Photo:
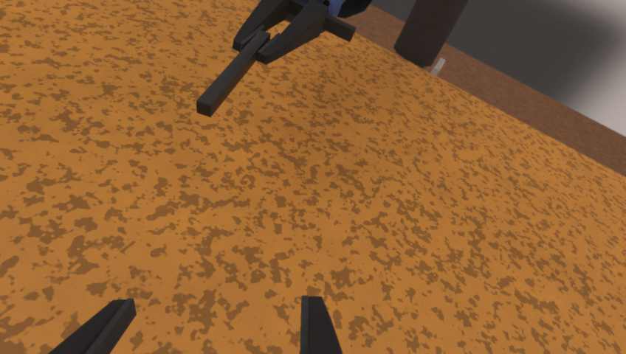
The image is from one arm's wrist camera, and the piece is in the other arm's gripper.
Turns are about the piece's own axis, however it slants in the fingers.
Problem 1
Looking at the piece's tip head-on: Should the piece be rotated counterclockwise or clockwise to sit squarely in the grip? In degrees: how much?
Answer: clockwise, 8°

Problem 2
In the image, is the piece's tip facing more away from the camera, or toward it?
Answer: toward

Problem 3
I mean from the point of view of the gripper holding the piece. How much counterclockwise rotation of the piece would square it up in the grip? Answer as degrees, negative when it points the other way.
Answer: 8

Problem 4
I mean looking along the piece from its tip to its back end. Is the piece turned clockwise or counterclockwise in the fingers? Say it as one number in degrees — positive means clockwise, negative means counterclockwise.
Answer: -8

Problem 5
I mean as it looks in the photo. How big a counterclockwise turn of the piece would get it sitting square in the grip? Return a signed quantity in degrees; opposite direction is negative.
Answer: -8
